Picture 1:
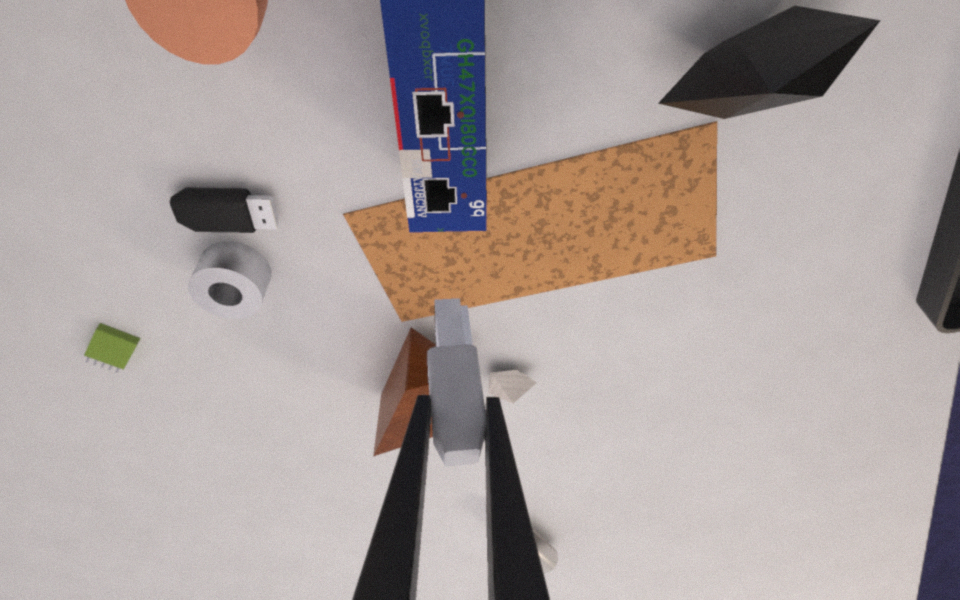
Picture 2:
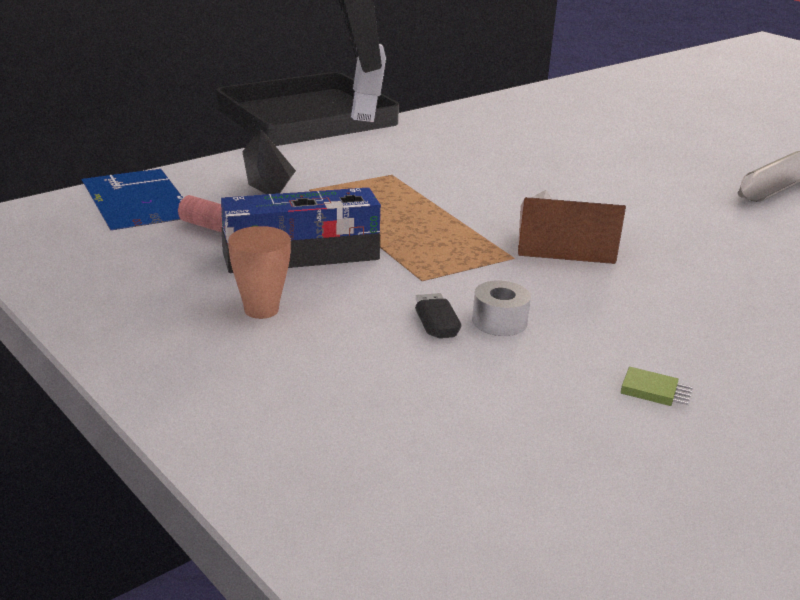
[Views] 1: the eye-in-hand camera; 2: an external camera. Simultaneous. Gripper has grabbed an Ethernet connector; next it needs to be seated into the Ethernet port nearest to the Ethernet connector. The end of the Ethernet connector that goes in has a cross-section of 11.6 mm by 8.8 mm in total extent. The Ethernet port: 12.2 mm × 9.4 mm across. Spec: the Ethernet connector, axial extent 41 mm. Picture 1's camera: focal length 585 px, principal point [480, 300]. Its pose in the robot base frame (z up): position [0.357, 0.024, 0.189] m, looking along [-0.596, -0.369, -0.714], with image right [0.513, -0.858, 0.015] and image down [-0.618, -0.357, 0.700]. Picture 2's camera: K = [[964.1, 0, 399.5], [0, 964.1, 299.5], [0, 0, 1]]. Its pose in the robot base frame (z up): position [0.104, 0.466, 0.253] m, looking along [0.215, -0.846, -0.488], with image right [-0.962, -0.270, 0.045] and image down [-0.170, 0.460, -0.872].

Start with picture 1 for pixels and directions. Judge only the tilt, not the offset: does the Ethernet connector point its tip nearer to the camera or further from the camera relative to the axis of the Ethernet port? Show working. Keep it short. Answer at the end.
If it were straight, the Ethernet connector would be seen about 46° from end-on
It's seen about 54° from end-on
Its tail end leans 54 - 46 = 8° further from the camera, so its tip points nearer to the camera
=> nearer
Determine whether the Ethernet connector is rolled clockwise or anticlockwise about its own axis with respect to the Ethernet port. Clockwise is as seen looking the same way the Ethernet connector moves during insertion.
clockwise
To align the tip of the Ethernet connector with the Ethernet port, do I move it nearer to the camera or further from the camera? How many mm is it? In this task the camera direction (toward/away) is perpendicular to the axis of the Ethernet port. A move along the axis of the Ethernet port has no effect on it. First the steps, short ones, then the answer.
Picture 1: tip at [446, 311], Ethernet port at [437, 195]
Picture 2: tip at [362, 119], Ethernet port at [351, 199]
Let g be the gap along the axis, d the offset away from picture 1's camera, and s the offset to the right in picture 1
s ≈ 4.5 mm
In picture 1 it looks 30.5 mm out along the axis: 0.57 g + 0.82 d - 0.02 s = 30.5
In picture 2 it looks 44.2 mm out along the axis: 0.92 g + 0.06 d + 0.39 s = 44.2
Solving: g = 45.8 mm, d = 5.5 mm
=> nearer, 5.5 mm
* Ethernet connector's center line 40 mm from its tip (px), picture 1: [461, 451]
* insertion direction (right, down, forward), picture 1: [-0.02, -0.70, 0.71]
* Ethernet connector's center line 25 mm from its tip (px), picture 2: [369, 74]
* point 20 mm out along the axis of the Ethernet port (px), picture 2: [352, 166]
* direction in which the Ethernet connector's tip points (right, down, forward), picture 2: [-0.16, 0.92, 0.36]
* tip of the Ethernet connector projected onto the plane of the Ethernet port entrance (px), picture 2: [360, 196]
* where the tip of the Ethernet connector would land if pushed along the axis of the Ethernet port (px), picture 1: [450, 210]
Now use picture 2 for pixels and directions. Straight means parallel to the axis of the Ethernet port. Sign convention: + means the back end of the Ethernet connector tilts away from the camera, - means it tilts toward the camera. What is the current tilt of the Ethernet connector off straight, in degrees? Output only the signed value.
+8
